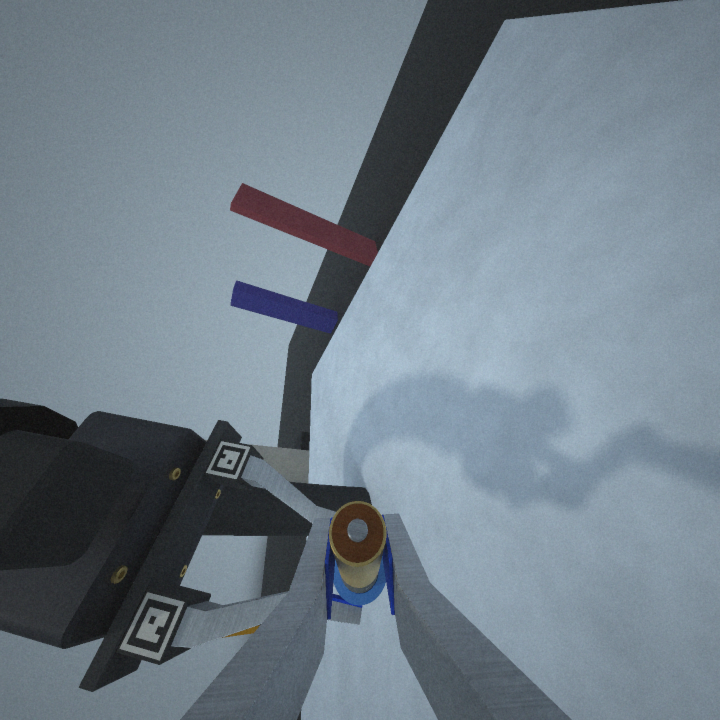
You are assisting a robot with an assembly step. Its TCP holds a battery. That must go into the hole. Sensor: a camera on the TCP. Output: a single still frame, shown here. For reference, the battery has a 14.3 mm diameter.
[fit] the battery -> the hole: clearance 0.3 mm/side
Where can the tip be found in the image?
(359,568)
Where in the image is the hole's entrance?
(359,568)
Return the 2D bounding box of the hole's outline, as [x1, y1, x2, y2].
[340, 545, 379, 593]
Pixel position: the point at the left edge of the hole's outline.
(340,568)
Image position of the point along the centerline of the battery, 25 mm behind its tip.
(358,553)
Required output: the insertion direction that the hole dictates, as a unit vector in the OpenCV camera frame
[0.03, 0.59, 0.80]
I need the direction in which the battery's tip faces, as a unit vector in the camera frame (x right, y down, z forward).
[0.01, 0.71, 0.70]
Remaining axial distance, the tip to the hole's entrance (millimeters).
Can't tell exactly when looking along the axis: probably 0 to 12 mm. A side view would settle it.
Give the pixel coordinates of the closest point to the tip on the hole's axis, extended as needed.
(359,568)
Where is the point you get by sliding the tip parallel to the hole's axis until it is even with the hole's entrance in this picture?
(359,568)
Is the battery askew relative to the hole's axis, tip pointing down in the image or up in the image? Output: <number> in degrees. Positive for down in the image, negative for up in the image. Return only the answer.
9
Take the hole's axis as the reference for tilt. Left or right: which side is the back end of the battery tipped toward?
Right
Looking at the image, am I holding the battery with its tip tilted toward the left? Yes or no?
Yes
